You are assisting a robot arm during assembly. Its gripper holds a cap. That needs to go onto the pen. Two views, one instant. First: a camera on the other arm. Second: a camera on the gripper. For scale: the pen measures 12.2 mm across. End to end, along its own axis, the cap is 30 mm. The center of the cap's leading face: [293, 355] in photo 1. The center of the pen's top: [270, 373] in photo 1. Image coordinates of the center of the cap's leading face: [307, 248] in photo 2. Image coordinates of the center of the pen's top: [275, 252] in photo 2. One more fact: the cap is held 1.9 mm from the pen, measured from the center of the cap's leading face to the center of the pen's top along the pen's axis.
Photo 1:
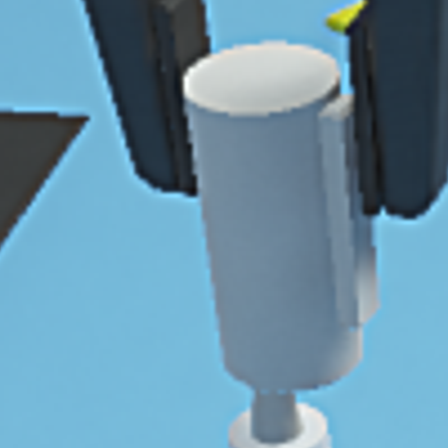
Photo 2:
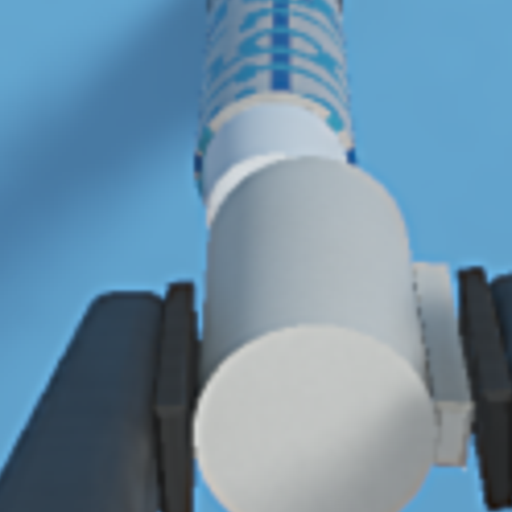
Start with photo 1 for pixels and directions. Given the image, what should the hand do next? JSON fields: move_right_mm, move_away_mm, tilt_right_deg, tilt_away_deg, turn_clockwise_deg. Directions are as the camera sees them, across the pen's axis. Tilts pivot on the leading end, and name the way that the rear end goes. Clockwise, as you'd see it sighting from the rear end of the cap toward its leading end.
{"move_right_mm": -2.7, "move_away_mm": 0.1, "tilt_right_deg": 0, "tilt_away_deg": 0, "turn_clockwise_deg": 0}
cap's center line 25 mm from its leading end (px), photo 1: [267, 127]
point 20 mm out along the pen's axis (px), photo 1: [247, 197]
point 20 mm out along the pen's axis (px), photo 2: [275, 368]
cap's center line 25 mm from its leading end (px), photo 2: [314, 399]
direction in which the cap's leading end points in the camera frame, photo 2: [0.01, -0.27, 0.96]
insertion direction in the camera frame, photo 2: [0.01, -0.27, 0.96]
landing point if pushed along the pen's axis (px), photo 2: [307, 238]
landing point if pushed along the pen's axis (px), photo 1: [295, 371]
